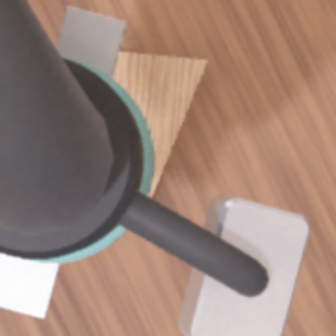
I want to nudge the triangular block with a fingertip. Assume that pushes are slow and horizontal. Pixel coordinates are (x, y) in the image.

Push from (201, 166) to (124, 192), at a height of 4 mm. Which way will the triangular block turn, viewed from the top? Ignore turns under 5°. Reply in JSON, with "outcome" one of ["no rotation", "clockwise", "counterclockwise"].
{"outcome": "clockwise"}
